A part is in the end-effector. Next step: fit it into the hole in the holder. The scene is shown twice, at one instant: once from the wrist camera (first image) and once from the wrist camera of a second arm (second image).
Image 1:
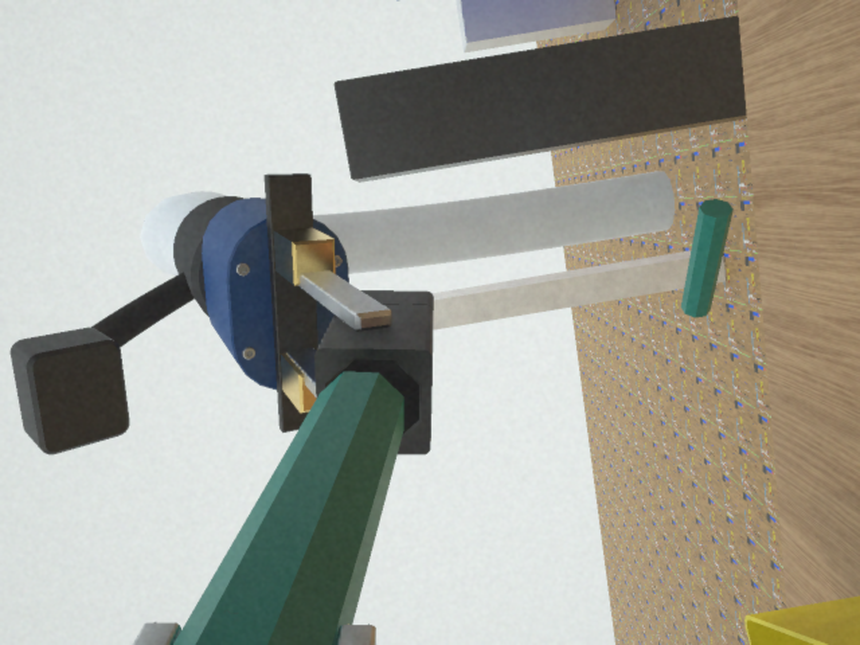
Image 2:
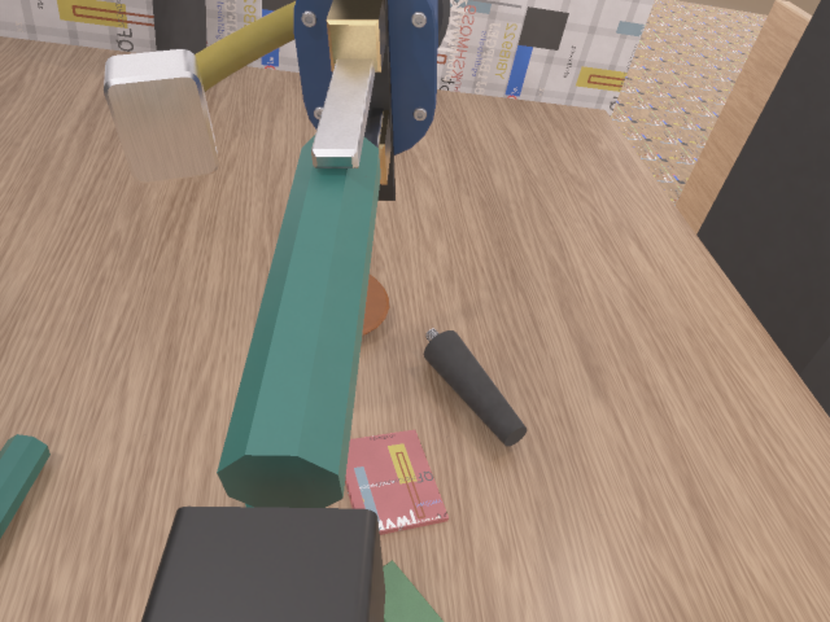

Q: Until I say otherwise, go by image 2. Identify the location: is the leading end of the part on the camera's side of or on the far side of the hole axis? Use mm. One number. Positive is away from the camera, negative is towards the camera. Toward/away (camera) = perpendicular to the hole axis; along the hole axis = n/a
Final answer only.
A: -1.1
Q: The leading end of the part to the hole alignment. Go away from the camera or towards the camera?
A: Away
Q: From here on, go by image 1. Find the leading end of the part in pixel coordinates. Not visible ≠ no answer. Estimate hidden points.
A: (362, 411)
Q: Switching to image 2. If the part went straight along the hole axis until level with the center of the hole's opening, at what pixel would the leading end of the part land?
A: (268, 550)
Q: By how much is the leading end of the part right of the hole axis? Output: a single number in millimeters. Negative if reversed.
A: -3.6
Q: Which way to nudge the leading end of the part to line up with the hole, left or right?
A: Right
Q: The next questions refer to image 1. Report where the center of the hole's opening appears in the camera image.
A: (374, 403)
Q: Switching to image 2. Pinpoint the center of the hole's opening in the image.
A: (289, 555)
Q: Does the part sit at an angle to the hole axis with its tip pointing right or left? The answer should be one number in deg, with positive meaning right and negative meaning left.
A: +1
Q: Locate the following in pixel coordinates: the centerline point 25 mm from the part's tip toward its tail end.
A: (302, 376)
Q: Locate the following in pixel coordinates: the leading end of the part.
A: (281, 486)
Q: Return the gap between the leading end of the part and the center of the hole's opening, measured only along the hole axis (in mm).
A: 12.4
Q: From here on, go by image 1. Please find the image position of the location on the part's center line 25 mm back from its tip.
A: (342, 459)
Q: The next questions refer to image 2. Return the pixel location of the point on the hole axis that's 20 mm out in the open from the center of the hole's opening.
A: (306, 456)
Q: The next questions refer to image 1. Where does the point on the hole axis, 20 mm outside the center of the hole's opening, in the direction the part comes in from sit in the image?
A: (366, 436)
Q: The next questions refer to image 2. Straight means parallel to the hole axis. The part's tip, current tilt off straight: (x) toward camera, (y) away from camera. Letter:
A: y
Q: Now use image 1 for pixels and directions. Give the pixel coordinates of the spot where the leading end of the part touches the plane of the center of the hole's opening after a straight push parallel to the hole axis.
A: (366, 392)
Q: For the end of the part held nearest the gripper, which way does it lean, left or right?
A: left
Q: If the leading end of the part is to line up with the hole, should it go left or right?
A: Right
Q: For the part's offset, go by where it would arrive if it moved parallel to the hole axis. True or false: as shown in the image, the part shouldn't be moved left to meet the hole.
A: True
